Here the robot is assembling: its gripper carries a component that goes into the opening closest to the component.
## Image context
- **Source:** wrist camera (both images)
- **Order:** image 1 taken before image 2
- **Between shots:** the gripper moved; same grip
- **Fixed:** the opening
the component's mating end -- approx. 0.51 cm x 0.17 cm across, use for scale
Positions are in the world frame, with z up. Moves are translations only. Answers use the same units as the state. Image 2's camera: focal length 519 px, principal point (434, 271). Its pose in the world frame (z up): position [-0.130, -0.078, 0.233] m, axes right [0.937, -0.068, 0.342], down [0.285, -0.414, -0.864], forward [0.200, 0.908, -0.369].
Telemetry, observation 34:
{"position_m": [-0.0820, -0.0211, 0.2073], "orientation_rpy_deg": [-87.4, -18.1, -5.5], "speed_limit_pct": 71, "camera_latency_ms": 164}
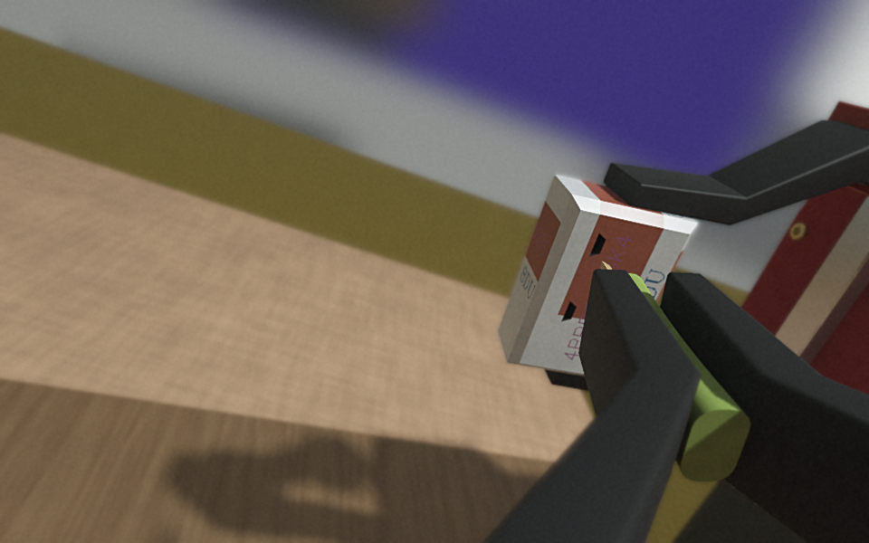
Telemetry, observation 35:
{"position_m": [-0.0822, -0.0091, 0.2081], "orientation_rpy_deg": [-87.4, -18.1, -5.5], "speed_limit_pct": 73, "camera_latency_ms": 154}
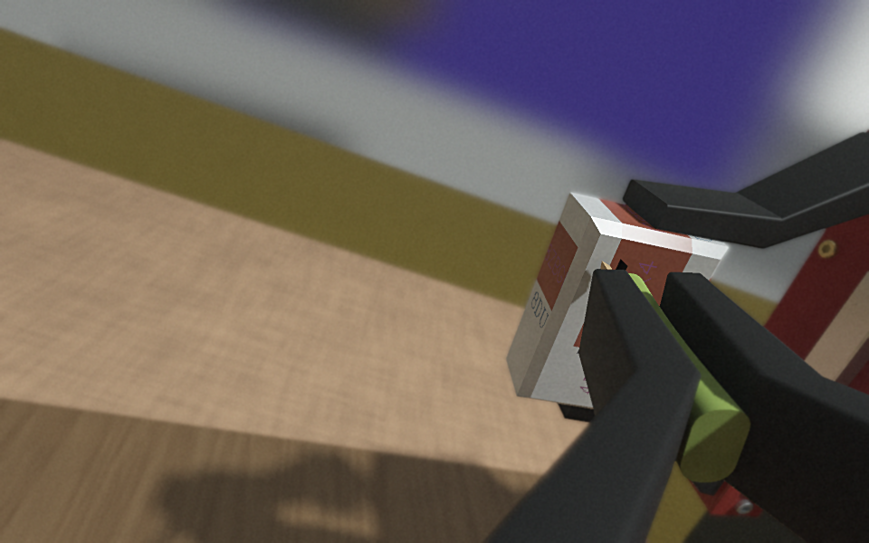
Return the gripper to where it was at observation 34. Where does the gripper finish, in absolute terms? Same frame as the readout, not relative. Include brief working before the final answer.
Now at [-0.0822, -0.0091, 0.2081]
Move by [0.0002, -0.0120, -0.0008]
x: -0.0822 + 0.0002 = -0.0820
y: -0.0091 - 0.0120 = -0.0211
z: 0.2081 - 0.0008 = 0.2073
Final answer: [-0.0820, -0.0211, 0.2073]
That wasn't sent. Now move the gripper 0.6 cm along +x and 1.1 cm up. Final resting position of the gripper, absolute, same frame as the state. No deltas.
[-0.0762, -0.0091, 0.2191]
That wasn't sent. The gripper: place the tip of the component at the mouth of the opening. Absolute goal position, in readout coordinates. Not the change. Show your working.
Now at [-0.0822, -0.0091, 0.2081]
Move by [0.0037, 0.0012, 0.0006]
x: -0.0822 + 0.0037 = -0.0785
y: -0.0091 + 0.0012 = -0.0079
z: 0.2081 + 0.0006 = 0.2087
Final answer: [-0.0785, -0.0079, 0.2087]
